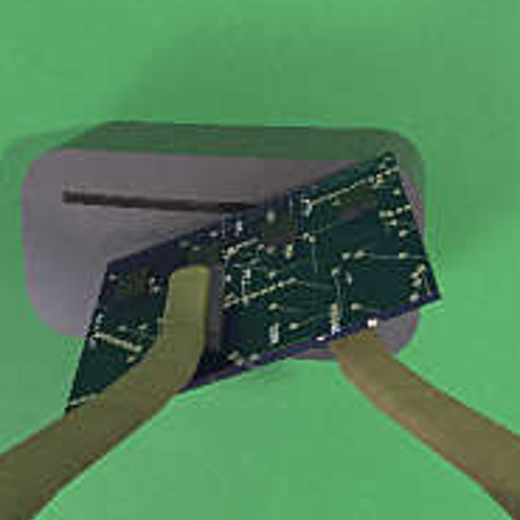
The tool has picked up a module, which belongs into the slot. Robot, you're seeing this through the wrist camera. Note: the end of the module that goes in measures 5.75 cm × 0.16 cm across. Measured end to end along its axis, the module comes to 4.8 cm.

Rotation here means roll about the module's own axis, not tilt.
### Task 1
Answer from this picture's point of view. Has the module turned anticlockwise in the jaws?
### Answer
Yes
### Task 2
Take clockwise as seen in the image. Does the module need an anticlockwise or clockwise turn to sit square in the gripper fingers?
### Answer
Clockwise
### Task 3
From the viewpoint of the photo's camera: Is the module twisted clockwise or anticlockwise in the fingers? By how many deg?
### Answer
Anticlockwise, 23°
